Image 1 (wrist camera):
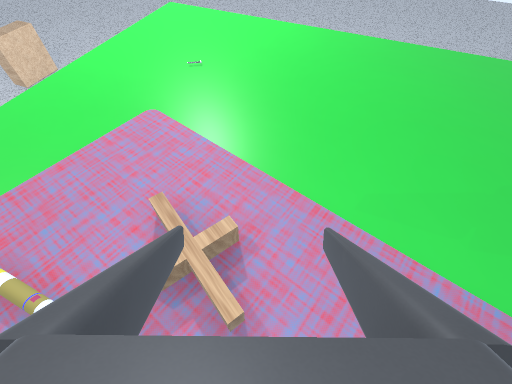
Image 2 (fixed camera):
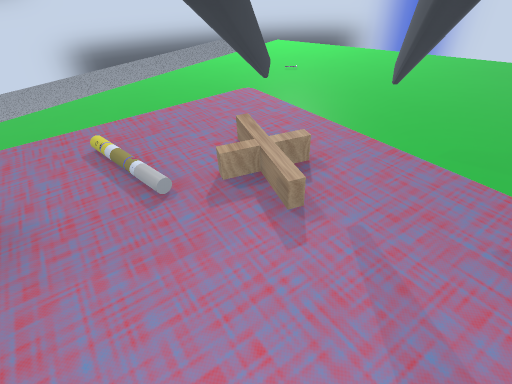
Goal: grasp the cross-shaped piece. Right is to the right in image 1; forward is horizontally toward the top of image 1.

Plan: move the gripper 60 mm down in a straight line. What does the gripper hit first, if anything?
Nothing
